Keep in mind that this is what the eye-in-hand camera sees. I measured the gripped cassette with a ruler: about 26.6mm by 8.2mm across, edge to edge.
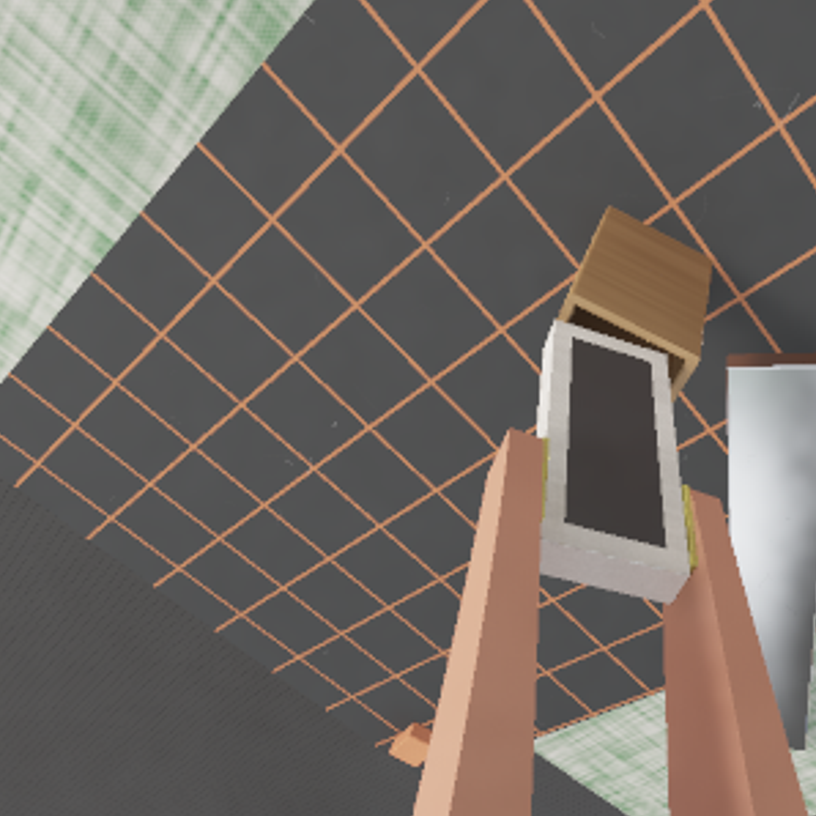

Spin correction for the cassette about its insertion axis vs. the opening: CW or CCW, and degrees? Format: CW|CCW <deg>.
CW 4

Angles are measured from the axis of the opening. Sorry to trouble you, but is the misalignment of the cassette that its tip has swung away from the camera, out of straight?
No

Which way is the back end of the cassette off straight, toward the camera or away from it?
Away from the camera, by 2°.

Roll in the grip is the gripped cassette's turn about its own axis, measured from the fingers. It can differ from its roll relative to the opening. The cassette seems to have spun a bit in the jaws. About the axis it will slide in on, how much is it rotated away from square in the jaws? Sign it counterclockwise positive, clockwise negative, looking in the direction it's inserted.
4°

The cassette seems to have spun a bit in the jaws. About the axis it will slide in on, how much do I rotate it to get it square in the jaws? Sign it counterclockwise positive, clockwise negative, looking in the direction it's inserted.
-4°

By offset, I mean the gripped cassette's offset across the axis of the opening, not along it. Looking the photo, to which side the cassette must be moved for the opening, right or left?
Right

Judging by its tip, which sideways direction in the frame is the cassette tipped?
Left

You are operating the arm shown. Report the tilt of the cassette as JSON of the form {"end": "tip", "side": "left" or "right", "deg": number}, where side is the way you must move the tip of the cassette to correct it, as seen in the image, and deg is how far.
{"end": "tip", "side": "right", "deg": 10}
